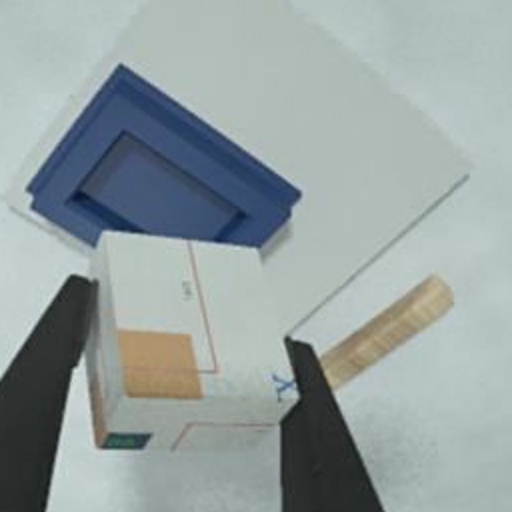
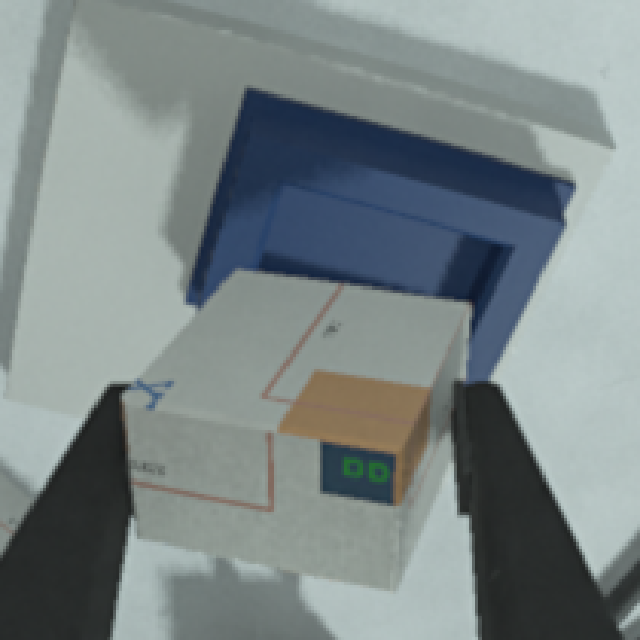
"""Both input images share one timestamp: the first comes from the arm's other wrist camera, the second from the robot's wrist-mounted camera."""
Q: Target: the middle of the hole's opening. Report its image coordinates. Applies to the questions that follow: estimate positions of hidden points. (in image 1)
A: [159, 211]
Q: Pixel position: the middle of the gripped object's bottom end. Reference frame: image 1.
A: [166, 269]
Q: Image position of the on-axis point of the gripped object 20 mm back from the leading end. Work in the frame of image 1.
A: [182, 355]
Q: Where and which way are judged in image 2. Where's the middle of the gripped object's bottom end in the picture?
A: [350, 350]
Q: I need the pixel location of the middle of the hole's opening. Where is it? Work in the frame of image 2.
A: [374, 277]
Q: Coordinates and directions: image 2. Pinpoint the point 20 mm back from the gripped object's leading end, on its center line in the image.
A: [301, 428]
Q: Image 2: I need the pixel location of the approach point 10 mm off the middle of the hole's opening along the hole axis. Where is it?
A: [374, 319]
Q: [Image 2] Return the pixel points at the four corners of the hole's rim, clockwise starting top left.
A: [284, 189], [505, 250], [454, 358], [247, 305]
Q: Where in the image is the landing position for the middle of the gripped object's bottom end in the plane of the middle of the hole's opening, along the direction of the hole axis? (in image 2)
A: [352, 272]
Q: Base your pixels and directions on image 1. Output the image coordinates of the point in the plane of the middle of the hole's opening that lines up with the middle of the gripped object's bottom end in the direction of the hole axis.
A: [171, 219]
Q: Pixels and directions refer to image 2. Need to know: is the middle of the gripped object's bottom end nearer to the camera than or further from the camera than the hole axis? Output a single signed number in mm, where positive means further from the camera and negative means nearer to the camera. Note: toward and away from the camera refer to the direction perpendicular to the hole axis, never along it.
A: -0.9
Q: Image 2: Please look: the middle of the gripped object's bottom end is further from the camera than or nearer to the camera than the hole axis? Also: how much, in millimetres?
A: Nearer, 0.9 mm
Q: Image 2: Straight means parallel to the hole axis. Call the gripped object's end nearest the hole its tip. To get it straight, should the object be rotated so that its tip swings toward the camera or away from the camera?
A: Toward the camera
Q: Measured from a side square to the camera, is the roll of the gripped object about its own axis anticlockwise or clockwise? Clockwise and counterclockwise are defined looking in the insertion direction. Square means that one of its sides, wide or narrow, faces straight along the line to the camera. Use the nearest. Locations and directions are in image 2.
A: Anticlockwise
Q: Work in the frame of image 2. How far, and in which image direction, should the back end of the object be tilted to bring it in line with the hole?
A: 16.0° to the right
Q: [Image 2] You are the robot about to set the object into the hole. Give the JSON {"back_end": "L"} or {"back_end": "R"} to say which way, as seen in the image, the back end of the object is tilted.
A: {"back_end": "L"}
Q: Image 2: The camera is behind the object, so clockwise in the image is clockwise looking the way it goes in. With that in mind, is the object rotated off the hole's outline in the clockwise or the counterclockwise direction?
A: It's rotated off in the counterclockwise direction.
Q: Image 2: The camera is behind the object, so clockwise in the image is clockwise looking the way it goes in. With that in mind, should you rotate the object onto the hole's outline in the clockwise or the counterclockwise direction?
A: Rotate it in the clockwise direction.
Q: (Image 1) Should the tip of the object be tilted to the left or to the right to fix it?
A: The tip should be tilted to the right.
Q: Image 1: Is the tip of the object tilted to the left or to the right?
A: The tip is tilted to the left.
